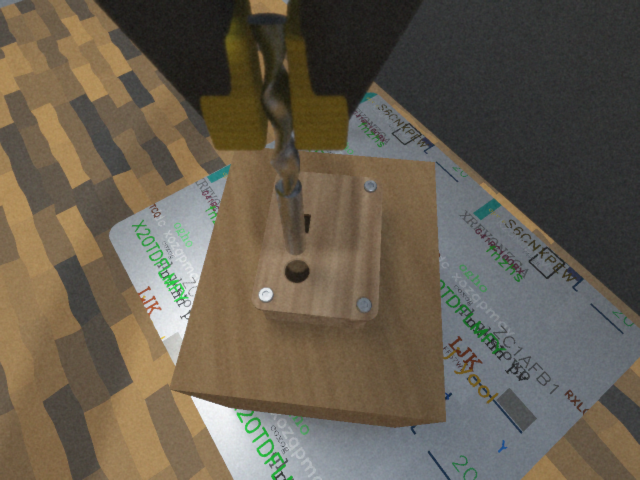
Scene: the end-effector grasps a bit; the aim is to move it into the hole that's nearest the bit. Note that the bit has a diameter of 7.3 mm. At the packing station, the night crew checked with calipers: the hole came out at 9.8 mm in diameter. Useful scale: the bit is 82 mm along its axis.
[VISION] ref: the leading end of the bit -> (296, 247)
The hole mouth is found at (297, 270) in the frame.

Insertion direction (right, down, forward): [0.00, 0.46, 0.89]
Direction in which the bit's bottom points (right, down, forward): [0.00, 0.46, 0.89]
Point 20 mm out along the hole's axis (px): (294, 248)
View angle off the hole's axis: 23 degrees
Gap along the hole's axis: 17 mm
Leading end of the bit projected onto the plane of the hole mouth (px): (298, 266)
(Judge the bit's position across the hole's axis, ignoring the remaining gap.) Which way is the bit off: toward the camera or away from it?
Away from the camera, 2 mm.
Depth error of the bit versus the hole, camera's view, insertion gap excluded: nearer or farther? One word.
farther
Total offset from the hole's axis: 2 mm
